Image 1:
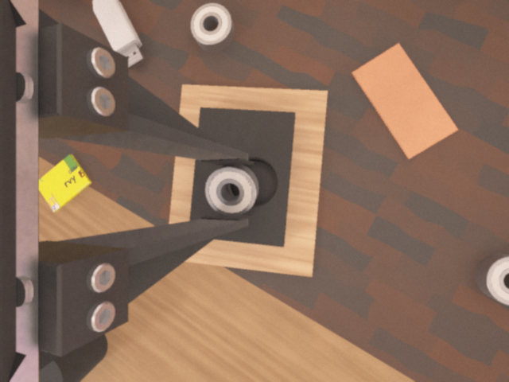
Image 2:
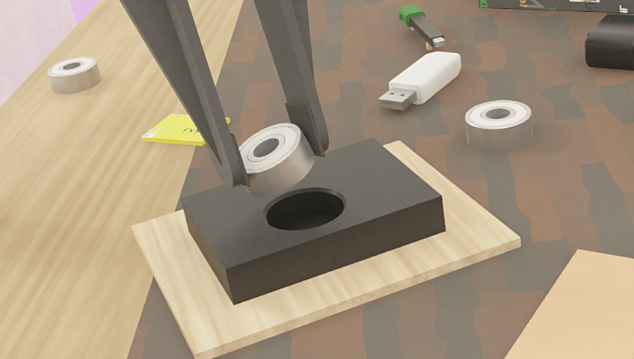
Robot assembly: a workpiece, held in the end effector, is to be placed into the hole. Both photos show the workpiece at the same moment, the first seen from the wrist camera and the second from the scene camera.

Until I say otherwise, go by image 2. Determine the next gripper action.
Tilt the workpiece's tail end 17 degrees right and 5 degrees to the far side, pivoting on its leading end. Shift the workpiece 5.7 mm right and 6.3 mm to the near side. Then guide it straight in.
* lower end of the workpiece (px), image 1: (234, 186)
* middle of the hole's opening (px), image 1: (252, 182)
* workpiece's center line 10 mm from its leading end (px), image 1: (230, 192)
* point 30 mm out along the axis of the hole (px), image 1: (244, 178)
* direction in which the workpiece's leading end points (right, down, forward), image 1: [0.14, -0.28, 0.95]
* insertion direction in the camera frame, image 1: [0.12, 0.03, 0.99]
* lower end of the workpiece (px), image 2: (280, 171)
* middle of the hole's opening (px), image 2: (304, 208)
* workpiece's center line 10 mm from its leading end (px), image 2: (266, 148)
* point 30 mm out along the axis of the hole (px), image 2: (289, 126)
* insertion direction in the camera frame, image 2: [0.15, 0.87, 0.46]
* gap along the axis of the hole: 12.1 mm
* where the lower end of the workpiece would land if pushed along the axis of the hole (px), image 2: (286, 202)
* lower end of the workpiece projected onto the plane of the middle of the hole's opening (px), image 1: (238, 187)

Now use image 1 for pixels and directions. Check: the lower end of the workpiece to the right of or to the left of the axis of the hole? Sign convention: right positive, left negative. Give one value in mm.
-7.9

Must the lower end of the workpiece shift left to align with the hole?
no
